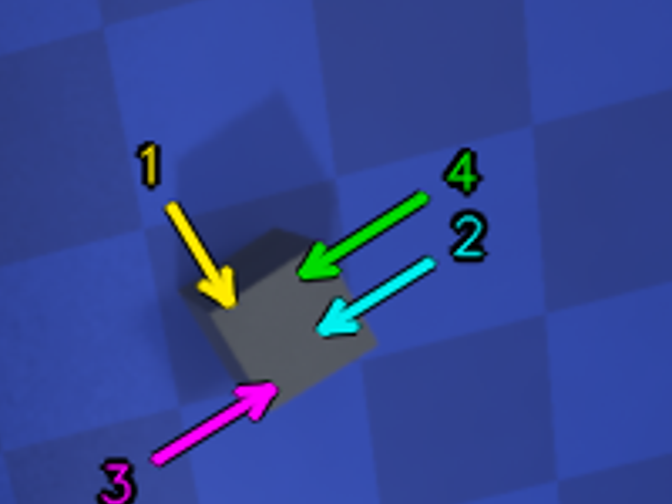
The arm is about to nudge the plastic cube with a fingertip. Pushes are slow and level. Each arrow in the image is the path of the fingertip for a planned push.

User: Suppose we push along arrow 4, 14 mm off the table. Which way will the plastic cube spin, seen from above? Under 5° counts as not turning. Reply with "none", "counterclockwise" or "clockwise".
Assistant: counterclockwise
